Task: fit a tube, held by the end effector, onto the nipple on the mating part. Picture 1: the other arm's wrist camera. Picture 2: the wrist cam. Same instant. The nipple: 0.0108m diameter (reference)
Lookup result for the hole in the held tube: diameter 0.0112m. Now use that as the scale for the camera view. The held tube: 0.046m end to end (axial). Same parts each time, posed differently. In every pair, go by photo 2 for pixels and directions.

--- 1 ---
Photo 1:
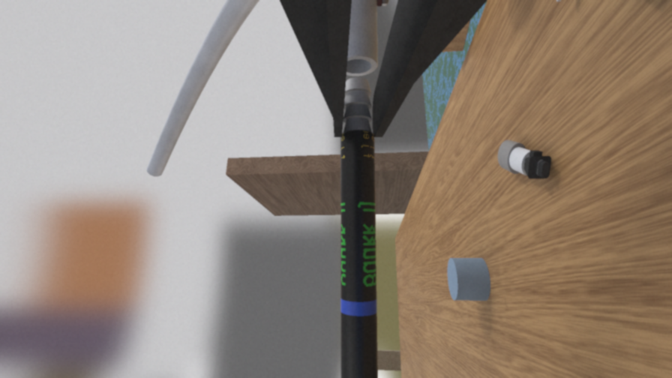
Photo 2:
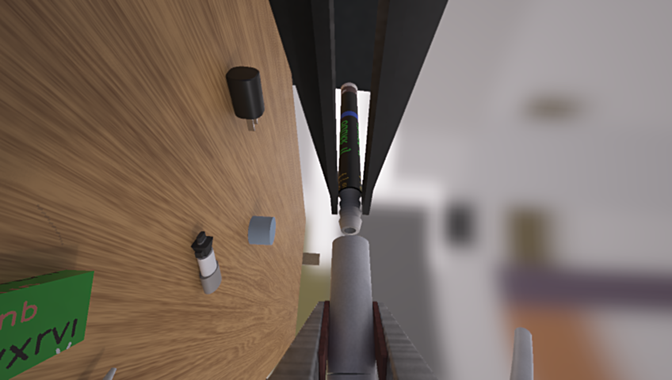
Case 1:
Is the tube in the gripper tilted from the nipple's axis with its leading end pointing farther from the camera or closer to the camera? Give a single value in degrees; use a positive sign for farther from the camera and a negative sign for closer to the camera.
0
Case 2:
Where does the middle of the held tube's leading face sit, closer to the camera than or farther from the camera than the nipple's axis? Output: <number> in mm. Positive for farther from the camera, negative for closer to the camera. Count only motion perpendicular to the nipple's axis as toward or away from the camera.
0
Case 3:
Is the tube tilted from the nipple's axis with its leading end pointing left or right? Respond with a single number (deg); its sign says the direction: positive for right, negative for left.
0
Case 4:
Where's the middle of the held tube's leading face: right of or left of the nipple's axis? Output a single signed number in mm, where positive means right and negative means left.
0
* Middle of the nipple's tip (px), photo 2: [350, 230]
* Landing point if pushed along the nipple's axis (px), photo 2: [350, 230]
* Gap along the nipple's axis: 6 mm

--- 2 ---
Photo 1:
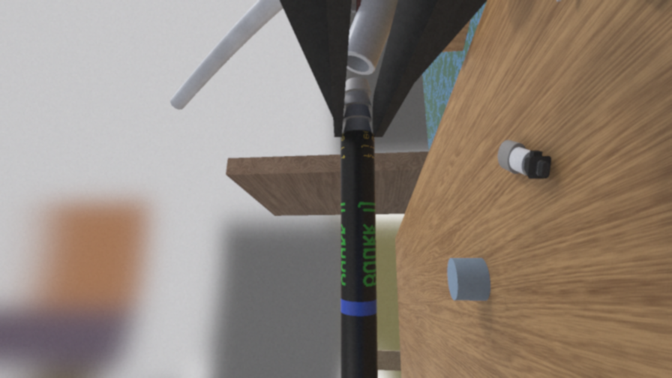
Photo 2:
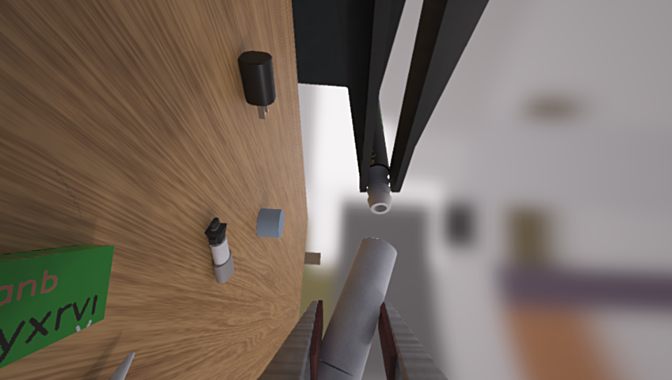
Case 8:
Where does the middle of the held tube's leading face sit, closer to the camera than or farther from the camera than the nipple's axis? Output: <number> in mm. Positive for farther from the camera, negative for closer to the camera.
+10
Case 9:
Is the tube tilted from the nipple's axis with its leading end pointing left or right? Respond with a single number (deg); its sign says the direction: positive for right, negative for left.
+21
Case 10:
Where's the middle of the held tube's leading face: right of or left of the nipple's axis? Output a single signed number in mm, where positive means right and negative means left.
-2
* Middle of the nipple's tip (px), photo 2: [380, 208]
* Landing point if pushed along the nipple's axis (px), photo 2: [376, 221]
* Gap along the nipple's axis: 13 mm

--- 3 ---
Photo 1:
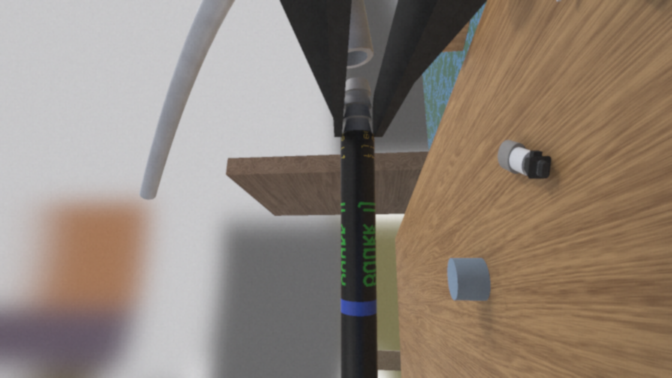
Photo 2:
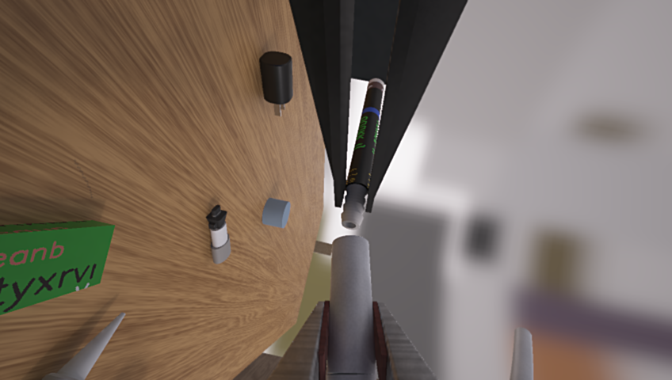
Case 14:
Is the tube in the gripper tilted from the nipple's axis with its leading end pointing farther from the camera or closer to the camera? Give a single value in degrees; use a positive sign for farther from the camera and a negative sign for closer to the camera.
+2
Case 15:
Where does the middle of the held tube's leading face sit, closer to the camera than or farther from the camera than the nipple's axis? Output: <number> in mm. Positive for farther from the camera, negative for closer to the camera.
-1
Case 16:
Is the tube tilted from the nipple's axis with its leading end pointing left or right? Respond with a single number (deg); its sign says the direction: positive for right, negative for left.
-9
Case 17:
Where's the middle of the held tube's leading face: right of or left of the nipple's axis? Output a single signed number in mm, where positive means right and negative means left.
+1
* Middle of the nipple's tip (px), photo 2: [350, 225]
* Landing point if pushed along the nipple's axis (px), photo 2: [353, 225]
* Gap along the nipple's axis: 9 mm

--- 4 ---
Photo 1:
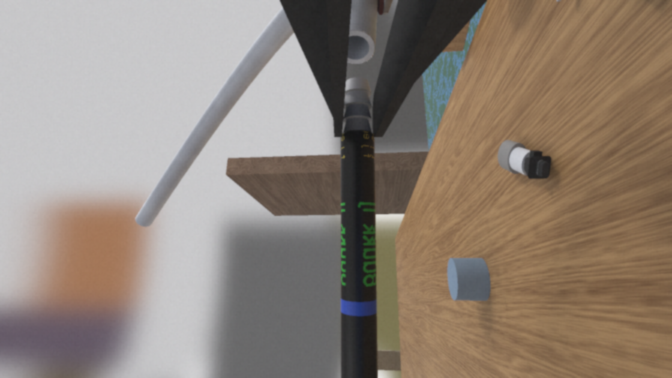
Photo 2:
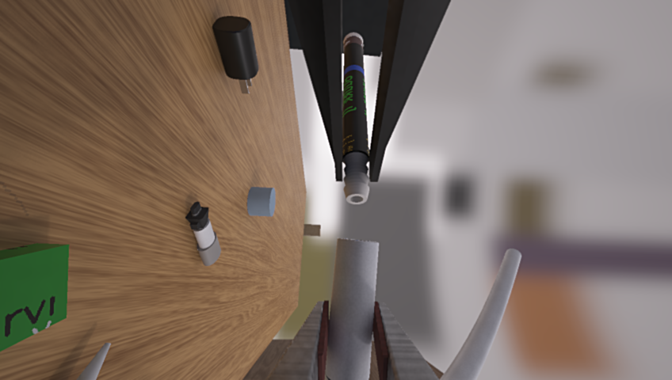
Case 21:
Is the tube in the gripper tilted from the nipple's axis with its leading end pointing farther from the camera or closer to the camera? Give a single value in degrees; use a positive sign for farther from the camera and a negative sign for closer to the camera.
-21
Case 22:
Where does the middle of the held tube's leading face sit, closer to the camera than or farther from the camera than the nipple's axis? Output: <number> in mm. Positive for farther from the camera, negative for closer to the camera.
+4
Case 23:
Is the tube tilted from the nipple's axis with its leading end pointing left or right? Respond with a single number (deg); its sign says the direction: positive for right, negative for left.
+6
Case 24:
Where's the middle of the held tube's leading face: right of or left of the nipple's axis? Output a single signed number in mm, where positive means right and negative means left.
0
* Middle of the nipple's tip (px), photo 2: [356, 199]
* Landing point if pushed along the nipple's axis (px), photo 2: [357, 203]
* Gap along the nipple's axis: 16 mm
